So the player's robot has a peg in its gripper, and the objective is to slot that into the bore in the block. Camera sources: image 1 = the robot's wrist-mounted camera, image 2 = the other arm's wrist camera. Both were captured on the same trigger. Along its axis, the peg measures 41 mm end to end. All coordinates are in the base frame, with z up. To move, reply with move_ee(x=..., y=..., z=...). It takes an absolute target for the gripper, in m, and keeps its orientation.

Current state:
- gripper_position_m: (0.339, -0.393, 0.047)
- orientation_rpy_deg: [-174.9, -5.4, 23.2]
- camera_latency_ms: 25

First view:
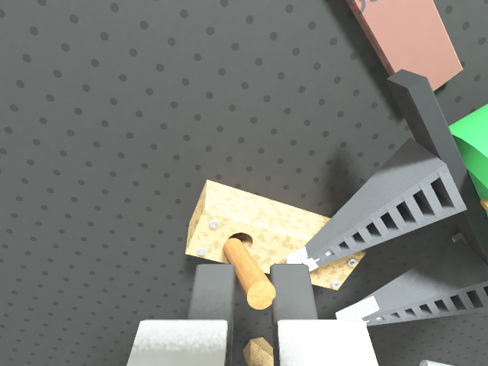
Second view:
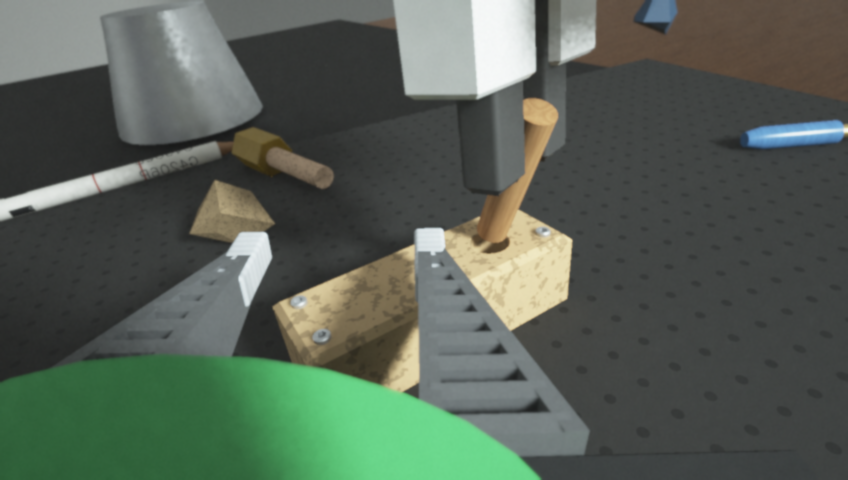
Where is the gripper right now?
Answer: (0.339, -0.393, 0.047)

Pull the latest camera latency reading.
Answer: 25 ms

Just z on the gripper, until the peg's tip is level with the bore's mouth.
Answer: move_ee(x=0.339, y=-0.393, z=0.045)

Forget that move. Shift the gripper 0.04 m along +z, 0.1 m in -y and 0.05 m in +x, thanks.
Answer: move_ee(x=0.389, y=-0.493, z=0.087)
